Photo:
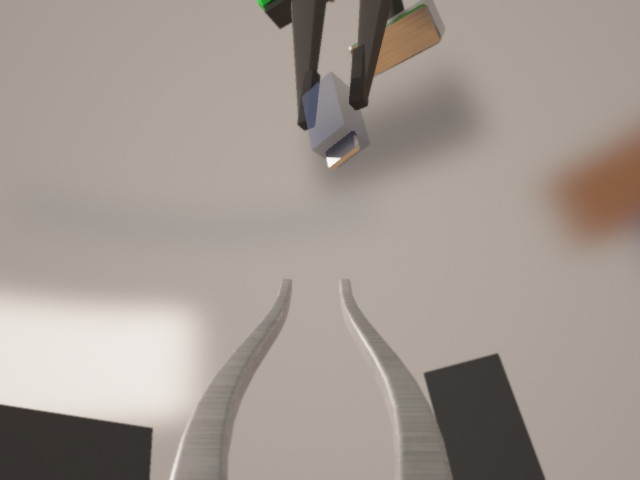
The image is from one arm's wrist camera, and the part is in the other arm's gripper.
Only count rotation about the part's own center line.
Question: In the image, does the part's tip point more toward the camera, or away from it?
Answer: Toward
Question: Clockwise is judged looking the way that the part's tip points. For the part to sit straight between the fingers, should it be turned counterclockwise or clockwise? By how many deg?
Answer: 8 degrees counterclockwise
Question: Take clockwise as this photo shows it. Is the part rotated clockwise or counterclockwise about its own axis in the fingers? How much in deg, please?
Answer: 8 degrees counterclockwise
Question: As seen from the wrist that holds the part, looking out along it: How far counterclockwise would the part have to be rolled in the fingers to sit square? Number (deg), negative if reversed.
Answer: 8
